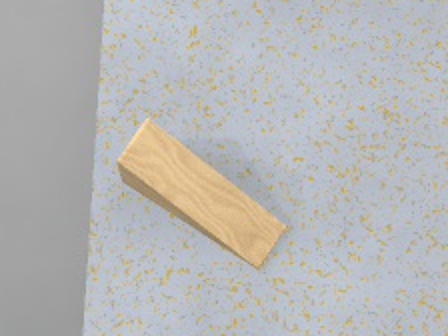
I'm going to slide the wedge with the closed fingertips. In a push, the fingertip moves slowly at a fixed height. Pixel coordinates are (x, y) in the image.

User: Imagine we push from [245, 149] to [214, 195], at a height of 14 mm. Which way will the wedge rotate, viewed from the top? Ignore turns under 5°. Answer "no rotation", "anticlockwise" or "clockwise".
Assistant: clockwise

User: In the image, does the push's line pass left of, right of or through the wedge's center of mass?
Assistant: Right of it

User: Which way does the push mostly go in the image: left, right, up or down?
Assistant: down
